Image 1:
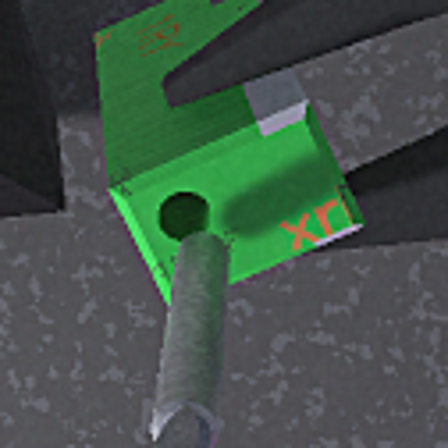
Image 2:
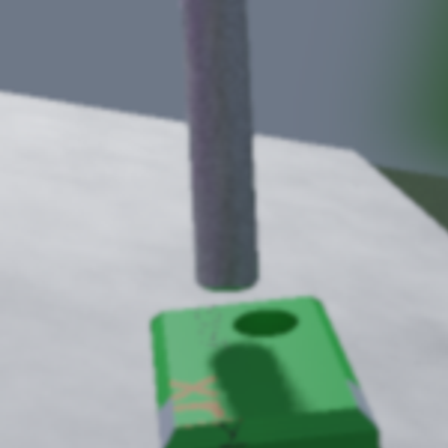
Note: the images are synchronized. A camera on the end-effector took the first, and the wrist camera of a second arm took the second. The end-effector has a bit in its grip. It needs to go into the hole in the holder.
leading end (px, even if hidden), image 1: (203, 253)
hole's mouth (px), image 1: (184, 216)
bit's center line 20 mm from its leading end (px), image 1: (195, 336)
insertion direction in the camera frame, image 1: [0.01, -0.24, 0.97]
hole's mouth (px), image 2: (265, 322)
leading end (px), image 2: (227, 286)
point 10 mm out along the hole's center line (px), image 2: (257, 228)
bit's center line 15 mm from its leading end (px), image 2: (220, 137)
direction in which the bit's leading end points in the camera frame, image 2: [0.05, 1.00, -0.02]
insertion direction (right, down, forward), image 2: [0.09, 0.99, 0.12]
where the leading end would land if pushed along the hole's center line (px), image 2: (231, 328)
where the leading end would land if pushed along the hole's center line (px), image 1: (200, 238)
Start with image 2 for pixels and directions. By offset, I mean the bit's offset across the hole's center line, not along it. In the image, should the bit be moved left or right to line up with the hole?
Right
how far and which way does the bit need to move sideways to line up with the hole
3 mm right
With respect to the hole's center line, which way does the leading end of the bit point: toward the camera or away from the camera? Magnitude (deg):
8° toward
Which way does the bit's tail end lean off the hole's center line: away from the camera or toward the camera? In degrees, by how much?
8° away
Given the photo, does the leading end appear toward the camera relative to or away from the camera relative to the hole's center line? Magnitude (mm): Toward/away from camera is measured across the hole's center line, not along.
1 mm toward
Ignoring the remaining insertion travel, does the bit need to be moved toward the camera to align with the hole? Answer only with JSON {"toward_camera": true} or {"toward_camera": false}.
{"toward_camera": false}
